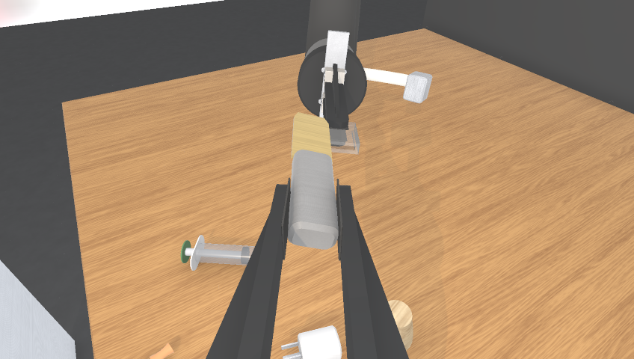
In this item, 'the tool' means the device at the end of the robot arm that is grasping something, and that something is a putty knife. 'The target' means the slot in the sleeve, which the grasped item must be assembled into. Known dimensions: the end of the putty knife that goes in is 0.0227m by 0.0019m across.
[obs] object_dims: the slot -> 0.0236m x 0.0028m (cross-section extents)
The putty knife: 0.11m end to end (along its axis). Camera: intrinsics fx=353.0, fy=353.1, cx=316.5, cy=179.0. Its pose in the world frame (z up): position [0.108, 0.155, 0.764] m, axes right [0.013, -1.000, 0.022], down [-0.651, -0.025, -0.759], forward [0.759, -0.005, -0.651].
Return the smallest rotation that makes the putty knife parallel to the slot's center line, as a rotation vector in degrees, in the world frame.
[0, 6, -2]

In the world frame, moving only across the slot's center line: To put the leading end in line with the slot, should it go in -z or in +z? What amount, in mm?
-z, 25 mm

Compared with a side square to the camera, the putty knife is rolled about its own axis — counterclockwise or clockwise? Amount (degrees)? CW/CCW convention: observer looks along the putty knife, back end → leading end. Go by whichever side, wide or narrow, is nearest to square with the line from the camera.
Clockwise, 15°

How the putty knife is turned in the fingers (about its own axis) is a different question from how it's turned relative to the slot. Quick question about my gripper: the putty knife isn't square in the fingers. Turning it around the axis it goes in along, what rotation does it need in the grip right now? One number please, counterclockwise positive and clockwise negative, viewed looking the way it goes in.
14°

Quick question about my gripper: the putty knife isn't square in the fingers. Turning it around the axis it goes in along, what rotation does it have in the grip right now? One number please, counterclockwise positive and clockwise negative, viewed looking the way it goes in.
-14°

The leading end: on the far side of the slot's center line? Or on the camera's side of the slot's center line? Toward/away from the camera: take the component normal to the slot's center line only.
Camera's side

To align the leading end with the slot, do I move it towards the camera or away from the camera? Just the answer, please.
Away

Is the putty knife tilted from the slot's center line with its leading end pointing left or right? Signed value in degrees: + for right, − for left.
-2

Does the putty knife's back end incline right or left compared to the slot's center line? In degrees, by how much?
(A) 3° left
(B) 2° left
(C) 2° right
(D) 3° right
C

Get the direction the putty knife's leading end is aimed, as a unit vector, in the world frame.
[1.00, 0.03, -0.06]

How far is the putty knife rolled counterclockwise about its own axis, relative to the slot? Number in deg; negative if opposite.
-9

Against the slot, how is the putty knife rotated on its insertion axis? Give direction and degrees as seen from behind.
Clockwise 9°

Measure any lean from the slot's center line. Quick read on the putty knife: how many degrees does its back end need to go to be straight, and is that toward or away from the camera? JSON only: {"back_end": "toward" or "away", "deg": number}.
{"back_end": "toward", "deg": 6}

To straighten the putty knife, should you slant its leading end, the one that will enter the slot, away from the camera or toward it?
away

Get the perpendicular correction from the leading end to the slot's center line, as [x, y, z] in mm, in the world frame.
[-4.3, -20.0, -25.5]
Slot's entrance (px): [338, 147]
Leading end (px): [311, 115]
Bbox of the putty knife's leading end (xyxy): [297, 112, 324, 119]
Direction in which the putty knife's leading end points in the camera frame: [-0.02, -0.60, 0.80]
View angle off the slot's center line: 26°
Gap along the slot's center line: 7 mm
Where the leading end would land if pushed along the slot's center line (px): [311, 112]
